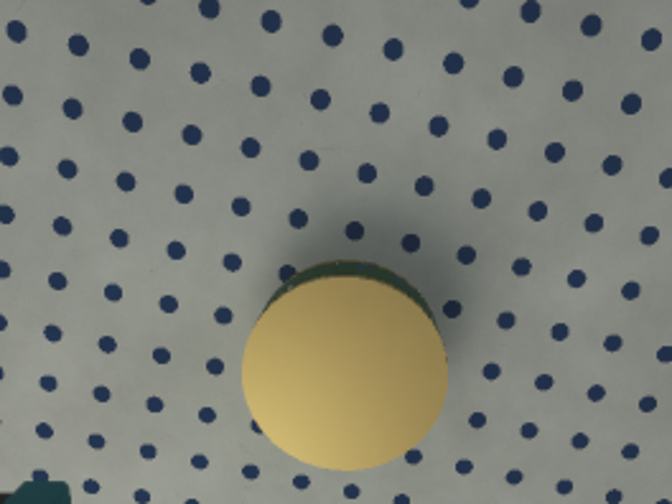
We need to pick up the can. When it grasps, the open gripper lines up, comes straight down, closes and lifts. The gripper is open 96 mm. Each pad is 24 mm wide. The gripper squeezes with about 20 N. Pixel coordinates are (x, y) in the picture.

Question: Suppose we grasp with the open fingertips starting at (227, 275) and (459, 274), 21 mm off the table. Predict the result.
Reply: It slips out as the fingers close.
